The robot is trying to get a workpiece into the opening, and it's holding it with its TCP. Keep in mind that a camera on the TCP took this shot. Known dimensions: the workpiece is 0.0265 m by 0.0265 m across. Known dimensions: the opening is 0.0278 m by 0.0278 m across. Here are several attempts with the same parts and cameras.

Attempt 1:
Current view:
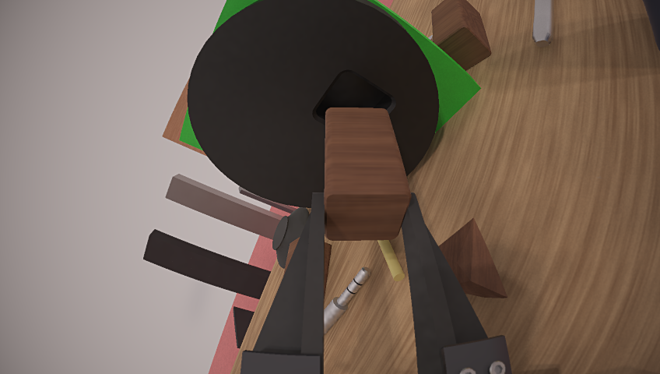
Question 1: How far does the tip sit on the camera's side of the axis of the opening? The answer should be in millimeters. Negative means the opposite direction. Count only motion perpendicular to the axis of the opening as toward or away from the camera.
-5.5
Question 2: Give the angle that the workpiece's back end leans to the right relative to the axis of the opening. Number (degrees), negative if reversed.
+1.5
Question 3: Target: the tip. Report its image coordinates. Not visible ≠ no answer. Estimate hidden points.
[355, 132]
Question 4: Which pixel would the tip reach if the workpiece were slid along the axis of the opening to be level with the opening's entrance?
[354, 118]
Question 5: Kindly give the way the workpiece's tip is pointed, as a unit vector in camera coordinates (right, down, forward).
[0.00, -0.75, 0.66]

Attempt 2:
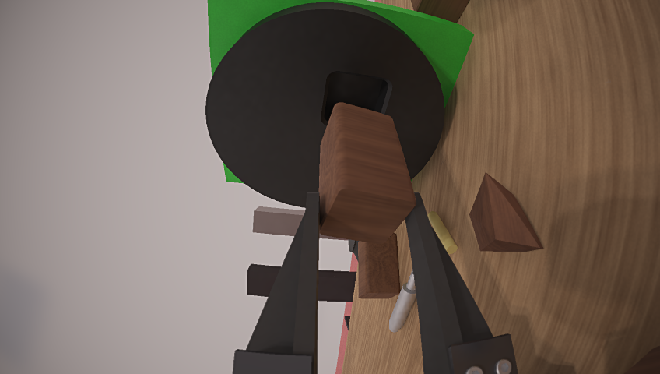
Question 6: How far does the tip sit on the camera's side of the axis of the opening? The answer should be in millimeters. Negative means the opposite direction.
-5.0
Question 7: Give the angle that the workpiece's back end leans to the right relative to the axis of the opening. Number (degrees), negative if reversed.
0.0
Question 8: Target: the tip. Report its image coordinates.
[355, 132]
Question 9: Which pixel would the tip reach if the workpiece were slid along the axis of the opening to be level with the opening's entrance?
[353, 112]
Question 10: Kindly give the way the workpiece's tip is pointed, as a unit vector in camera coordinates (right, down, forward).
[0.00, -0.75, 0.66]

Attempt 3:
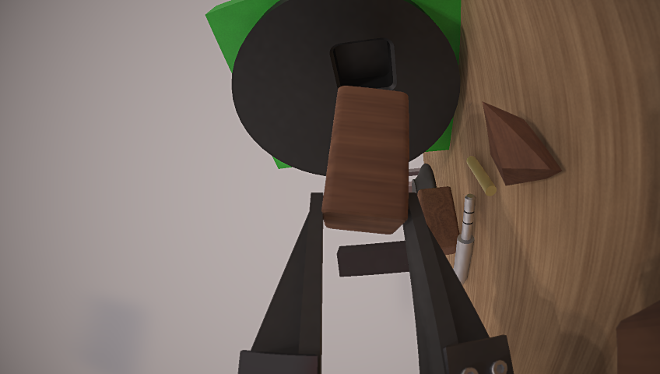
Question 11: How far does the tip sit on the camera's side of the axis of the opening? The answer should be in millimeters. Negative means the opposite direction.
-0.2
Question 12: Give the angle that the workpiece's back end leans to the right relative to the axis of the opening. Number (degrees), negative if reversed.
-9.2
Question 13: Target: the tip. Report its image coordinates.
[370, 108]
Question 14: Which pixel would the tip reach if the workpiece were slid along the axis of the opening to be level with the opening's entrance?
[364, 68]
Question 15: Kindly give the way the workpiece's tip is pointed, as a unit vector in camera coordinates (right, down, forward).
[0.12, -0.94, 0.31]

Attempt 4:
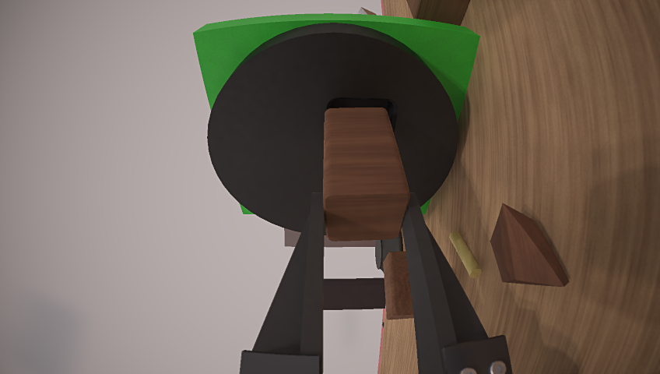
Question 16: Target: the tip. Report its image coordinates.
[355, 132]
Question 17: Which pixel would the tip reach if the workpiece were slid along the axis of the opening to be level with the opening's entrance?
[355, 129]
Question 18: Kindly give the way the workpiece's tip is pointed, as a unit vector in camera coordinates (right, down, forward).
[0.00, -0.75, 0.66]

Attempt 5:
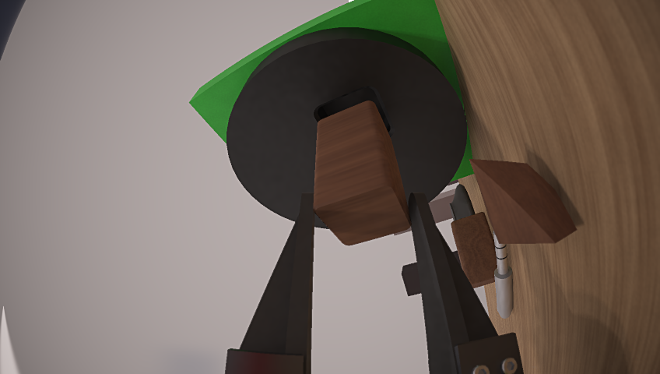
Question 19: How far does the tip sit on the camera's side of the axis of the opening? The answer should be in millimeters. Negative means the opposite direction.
-0.4
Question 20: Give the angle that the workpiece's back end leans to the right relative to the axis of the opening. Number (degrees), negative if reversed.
0.0
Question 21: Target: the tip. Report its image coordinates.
[355, 132]
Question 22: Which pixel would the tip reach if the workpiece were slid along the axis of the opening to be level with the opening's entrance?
[354, 123]
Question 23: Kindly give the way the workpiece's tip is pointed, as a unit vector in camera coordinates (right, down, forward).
[0.00, -0.75, 0.66]

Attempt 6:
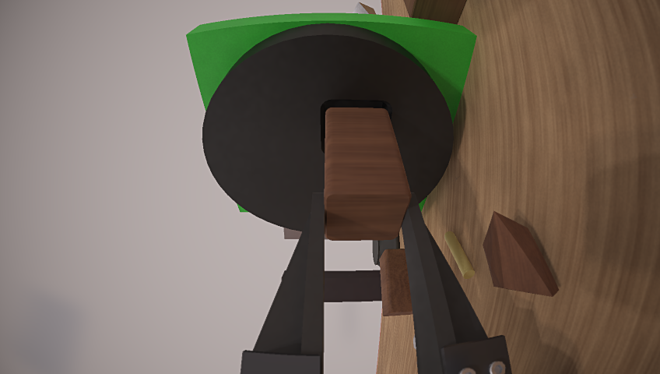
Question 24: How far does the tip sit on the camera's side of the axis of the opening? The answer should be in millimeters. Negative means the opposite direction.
0.0
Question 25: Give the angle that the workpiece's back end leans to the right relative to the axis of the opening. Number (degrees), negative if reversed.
0.0
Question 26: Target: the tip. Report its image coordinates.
[355, 132]
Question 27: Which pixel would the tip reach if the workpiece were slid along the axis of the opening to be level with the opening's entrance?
[355, 129]
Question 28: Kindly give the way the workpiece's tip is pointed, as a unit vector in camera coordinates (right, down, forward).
[0.00, -0.75, 0.66]

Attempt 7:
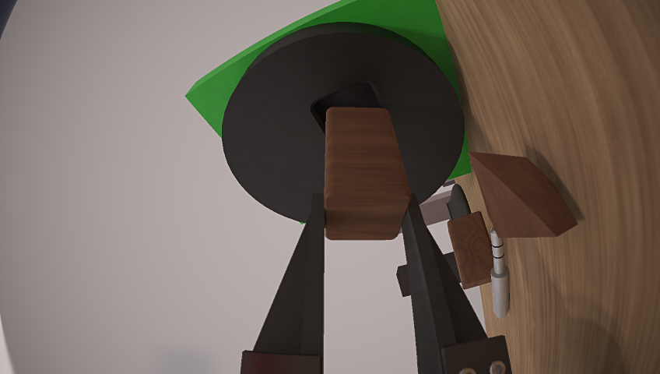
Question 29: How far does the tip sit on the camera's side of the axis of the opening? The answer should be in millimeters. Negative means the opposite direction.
-2.9
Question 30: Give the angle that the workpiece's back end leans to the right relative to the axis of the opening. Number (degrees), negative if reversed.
-0.4
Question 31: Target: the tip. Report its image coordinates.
[356, 132]
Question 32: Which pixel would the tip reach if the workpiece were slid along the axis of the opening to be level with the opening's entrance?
[355, 122]
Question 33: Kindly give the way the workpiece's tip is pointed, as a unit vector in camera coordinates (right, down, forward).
[0.01, -0.75, 0.66]

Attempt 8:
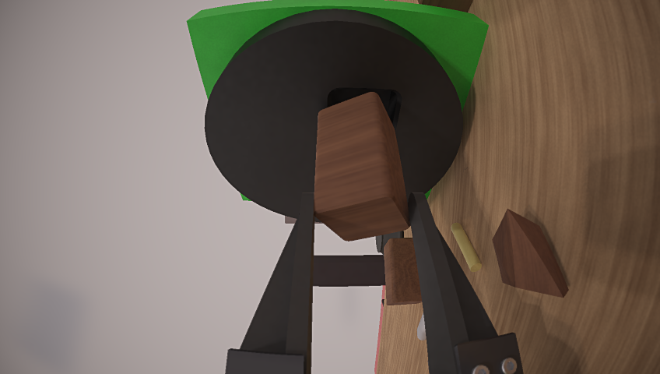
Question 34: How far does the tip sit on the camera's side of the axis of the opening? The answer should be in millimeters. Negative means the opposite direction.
+0.6
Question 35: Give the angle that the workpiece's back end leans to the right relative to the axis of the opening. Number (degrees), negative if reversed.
-1.5
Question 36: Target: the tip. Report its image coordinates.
[357, 121]
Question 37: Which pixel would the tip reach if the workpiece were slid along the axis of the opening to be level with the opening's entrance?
[357, 118]
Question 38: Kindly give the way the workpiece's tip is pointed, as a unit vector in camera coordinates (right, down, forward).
[0.01, -0.85, 0.53]
